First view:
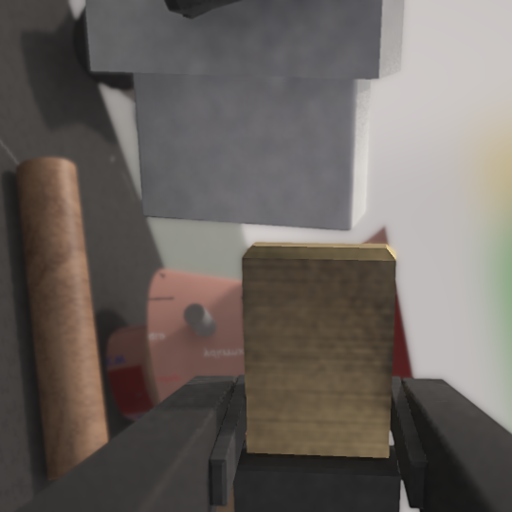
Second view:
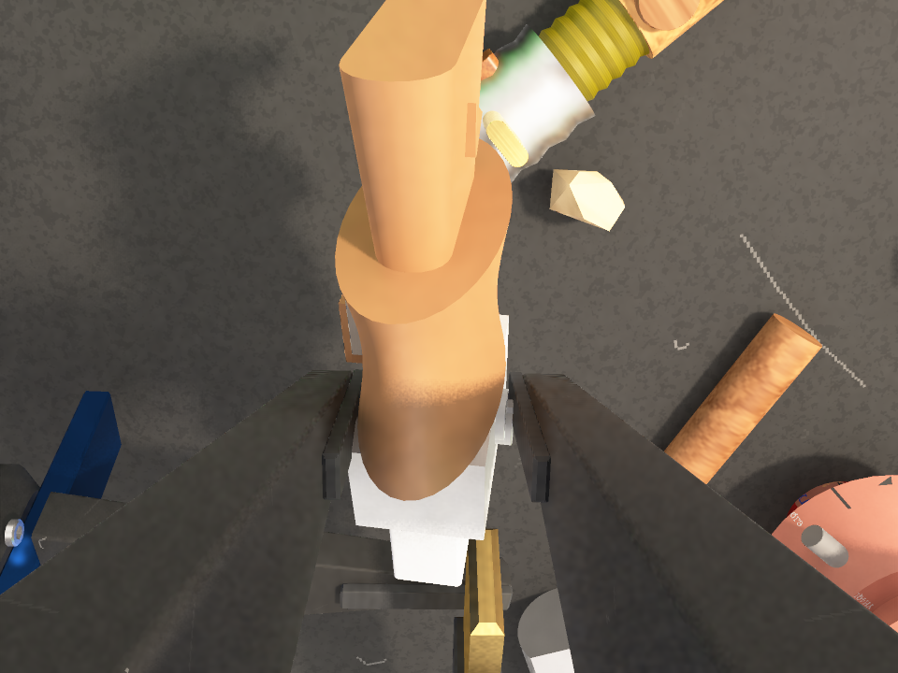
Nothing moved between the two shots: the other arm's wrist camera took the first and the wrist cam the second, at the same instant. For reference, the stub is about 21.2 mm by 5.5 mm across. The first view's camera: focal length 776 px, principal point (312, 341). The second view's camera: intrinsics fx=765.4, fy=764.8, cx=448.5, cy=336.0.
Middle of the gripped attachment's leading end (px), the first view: (256, 215)
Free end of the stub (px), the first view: (319, 244)
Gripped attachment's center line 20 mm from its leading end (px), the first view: (254, 47)
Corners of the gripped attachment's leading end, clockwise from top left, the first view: (140, 217), (174, 200), (367, 212), (351, 232)
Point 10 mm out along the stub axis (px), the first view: (320, 171)
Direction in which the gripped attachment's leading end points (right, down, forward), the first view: [-0.02, 0.93, 0.37]
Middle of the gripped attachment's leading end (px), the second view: (440, 517)
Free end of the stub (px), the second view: (485, 573)
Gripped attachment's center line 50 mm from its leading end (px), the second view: (431, 282)
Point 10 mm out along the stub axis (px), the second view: (487, 537)
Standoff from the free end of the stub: 5.5 mm
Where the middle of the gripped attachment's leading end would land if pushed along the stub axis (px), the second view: (440, 536)
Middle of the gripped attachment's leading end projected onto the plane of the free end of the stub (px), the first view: (257, 257)
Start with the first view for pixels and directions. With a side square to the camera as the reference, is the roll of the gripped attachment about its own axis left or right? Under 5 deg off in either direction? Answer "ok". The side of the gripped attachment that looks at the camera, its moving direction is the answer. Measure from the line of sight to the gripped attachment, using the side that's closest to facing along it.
Left
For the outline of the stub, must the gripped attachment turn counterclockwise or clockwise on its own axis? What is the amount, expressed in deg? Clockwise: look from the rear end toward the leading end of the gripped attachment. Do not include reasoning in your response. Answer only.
Counterclockwise, 9 deg
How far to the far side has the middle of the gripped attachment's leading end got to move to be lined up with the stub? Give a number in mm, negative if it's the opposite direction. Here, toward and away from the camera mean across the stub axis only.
7.0
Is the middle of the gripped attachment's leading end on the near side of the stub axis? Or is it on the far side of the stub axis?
Near side
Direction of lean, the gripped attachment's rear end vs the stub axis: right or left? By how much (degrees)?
Right, 1 deg
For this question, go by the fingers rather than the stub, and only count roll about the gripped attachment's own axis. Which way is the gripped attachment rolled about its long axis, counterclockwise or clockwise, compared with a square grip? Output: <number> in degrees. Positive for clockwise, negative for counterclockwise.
9
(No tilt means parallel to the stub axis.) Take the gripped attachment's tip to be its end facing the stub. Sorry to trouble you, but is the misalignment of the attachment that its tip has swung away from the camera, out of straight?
Yes
